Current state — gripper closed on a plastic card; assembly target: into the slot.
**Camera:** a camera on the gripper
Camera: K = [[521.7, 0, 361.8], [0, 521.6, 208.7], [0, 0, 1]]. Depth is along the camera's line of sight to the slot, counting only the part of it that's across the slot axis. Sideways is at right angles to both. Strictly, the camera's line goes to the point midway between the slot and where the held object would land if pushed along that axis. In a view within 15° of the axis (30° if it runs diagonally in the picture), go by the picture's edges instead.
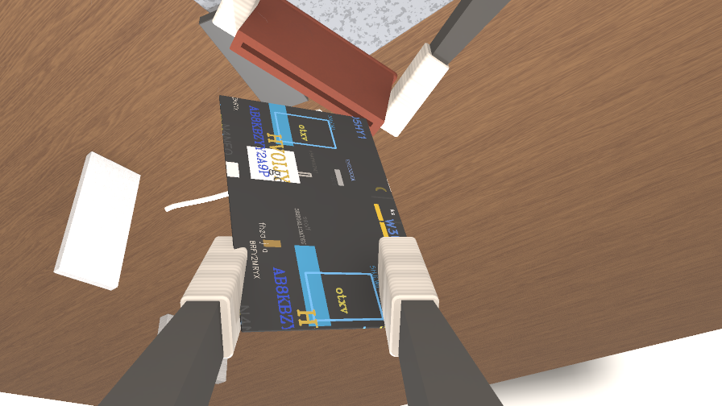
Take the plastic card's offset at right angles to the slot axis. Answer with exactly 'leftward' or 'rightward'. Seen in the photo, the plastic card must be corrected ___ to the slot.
rightward

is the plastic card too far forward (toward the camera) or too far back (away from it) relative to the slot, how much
too far back, 2.4 mm

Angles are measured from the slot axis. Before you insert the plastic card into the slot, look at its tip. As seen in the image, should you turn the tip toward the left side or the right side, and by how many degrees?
The right side, 23 degrees

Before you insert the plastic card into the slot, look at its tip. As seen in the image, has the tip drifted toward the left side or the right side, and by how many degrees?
The left side, 23 degrees

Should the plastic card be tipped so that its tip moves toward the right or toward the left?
Its tip should move toward the right.

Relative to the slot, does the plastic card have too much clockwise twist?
No.

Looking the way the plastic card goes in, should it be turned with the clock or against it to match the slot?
With it

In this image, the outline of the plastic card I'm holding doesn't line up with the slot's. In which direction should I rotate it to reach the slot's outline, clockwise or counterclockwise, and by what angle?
Clockwise, 10°.

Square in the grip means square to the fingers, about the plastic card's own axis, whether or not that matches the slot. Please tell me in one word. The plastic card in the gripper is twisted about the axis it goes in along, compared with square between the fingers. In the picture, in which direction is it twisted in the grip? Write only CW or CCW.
CW

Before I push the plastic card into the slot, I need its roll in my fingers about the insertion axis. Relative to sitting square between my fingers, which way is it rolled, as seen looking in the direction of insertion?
Clockwise

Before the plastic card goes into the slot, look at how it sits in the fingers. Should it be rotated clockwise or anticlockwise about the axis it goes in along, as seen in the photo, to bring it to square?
It should be rotated anticlockwise.
